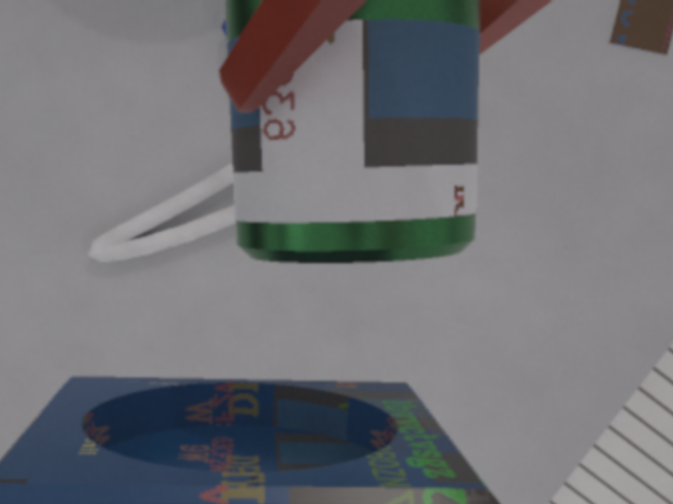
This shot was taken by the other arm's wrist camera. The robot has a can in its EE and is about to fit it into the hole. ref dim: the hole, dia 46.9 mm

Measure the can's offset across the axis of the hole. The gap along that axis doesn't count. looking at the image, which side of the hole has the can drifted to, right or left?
right
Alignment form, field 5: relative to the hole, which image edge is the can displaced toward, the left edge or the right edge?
Right edge
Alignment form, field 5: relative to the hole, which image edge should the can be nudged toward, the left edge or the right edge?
Left edge
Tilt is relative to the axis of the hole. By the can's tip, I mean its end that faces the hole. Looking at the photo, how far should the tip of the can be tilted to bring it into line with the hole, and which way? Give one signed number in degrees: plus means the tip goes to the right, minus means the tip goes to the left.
-4°
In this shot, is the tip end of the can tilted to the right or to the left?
It's tilted to the right.
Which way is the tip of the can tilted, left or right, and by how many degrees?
Right, 4 degrees
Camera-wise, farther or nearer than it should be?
Farther
